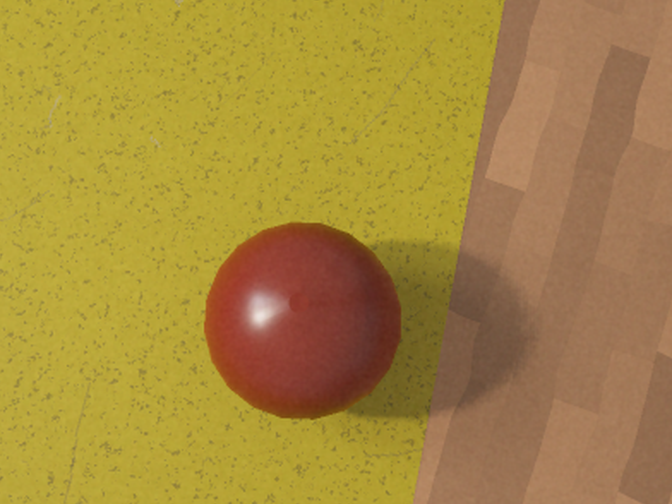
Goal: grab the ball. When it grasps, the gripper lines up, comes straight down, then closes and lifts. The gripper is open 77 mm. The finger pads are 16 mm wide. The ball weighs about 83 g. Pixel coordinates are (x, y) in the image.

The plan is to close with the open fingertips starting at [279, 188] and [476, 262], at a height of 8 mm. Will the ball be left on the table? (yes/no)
yes
